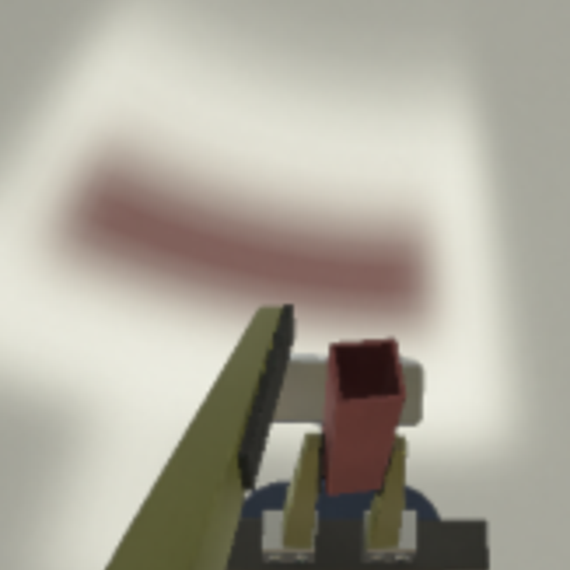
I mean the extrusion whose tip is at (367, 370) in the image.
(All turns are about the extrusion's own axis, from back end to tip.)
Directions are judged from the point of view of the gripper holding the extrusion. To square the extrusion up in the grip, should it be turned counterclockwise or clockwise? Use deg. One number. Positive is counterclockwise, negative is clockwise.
8

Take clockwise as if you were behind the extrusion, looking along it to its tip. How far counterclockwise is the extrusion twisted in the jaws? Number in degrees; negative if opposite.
-8

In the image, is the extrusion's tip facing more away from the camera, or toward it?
Toward
